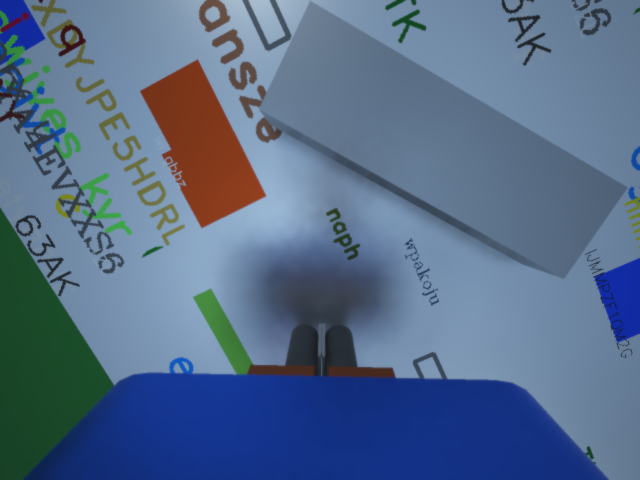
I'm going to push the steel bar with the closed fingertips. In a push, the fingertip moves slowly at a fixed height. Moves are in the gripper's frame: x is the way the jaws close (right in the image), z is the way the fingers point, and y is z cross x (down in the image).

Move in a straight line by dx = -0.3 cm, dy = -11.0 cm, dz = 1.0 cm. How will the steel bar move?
It slides, and turns clockwise by about 25° (seen from above).

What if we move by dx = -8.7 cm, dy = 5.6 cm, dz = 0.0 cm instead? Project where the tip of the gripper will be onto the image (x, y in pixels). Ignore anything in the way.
(151, 429)

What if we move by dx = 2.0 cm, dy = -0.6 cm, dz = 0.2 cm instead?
(365, 323)

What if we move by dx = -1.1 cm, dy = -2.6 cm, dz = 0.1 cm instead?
(298, 282)
